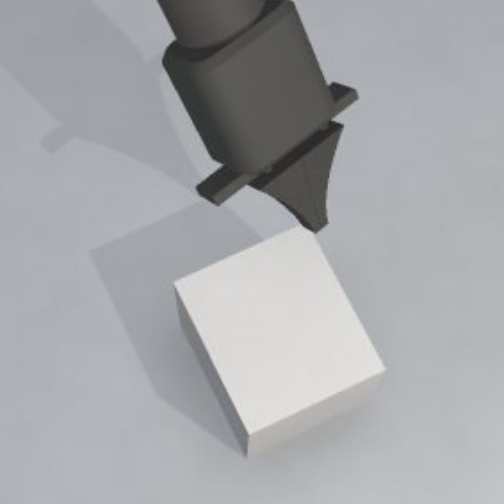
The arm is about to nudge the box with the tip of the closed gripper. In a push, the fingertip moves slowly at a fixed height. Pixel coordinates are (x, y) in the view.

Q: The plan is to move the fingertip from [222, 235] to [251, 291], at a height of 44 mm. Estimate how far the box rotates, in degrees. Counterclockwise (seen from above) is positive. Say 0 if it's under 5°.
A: 0
